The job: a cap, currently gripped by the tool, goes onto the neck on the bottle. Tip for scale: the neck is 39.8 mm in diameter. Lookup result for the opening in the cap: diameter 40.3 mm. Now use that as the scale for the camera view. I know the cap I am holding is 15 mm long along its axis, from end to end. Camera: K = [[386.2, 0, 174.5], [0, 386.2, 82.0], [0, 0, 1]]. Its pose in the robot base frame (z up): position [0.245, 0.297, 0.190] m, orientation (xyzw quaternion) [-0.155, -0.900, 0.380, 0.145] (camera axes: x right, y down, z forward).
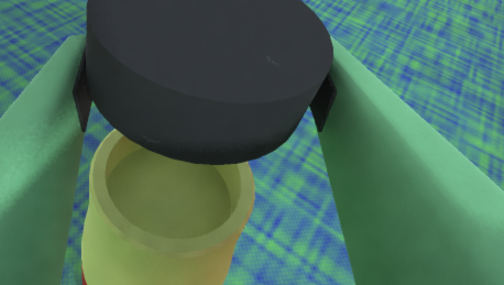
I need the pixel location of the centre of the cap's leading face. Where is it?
(195, 76)
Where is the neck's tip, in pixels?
(174, 172)
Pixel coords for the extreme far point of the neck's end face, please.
(188, 116)
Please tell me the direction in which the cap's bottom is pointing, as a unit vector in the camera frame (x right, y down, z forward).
[-0.16, 0.73, 0.66]
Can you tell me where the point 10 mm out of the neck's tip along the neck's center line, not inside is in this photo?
(180, 146)
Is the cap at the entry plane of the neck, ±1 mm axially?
No
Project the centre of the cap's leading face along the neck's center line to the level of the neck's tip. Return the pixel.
(175, 158)
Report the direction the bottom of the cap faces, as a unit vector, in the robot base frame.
[0.02, 0.00, -1.00]
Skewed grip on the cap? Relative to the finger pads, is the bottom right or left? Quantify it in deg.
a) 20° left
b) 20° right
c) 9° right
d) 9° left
d
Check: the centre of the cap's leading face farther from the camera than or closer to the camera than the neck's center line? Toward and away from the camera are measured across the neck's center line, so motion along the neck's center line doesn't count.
Farther
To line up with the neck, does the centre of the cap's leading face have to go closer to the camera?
Yes
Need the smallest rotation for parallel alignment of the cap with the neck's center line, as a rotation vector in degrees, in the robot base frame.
[0, 1, 0]
